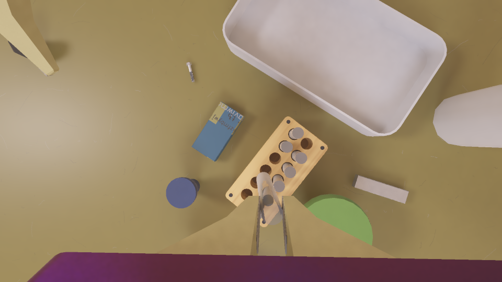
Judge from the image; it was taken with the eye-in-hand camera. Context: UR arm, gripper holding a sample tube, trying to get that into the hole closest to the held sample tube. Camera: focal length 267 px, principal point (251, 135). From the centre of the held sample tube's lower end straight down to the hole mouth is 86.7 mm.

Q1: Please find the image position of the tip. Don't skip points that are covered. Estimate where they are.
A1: (263, 178)
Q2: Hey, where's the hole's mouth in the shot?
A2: (265, 170)
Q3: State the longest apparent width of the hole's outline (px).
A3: 12
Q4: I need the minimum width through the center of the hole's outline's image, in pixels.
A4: 12
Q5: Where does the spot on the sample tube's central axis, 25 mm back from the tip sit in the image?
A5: (265, 187)
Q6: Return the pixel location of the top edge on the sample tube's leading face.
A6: (263, 172)
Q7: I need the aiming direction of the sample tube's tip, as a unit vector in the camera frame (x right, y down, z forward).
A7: [-0.02, -0.08, 1.00]
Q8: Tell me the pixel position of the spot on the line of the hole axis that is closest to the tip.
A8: (263, 182)
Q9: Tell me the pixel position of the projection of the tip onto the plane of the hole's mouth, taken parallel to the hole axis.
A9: (265, 167)
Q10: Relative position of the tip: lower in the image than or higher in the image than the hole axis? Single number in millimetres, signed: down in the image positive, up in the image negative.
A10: -3.1
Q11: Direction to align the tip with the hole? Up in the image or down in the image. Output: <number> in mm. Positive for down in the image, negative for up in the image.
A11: +3.1
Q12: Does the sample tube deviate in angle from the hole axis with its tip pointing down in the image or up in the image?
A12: up
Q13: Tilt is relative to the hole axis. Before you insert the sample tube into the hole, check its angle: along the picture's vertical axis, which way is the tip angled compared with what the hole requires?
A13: Up
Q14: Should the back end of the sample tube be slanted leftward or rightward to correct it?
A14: It should be slanted leftward.
